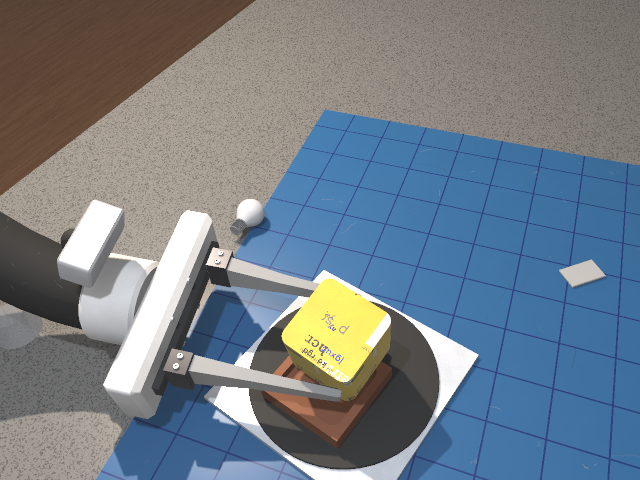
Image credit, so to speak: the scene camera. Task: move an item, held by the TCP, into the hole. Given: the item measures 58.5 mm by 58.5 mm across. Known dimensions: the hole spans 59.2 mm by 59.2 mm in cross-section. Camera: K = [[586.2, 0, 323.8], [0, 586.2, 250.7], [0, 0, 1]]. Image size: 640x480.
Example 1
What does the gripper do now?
Swing the item's top 3° right and 14° to the far side, pivoting on its lower end. Move the item 12.5 mm left and 16.3 mm to the near side. Then guide it straight in.

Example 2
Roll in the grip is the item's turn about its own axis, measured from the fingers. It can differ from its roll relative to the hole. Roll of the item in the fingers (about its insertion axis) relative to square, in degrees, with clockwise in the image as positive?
24°

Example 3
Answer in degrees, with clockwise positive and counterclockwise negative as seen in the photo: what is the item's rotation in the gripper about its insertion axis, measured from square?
+24°

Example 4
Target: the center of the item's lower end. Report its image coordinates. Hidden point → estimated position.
(340, 352)

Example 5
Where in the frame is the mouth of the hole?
(326, 377)

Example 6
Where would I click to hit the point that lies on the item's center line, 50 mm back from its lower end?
(336, 329)

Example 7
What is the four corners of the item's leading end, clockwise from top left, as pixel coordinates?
(332, 303), (393, 342), (349, 405), (288, 361)

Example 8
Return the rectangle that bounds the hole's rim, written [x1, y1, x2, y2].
[272, 332, 380, 429]

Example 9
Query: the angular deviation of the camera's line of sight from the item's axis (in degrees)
18°

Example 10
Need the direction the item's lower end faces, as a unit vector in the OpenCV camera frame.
[0.09, 0.46, 0.88]

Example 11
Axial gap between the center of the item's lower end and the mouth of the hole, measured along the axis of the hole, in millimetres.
9.0 mm

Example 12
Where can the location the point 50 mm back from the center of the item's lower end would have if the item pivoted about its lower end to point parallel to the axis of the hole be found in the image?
(338, 314)

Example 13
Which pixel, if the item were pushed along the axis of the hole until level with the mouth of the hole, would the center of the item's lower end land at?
(341, 358)
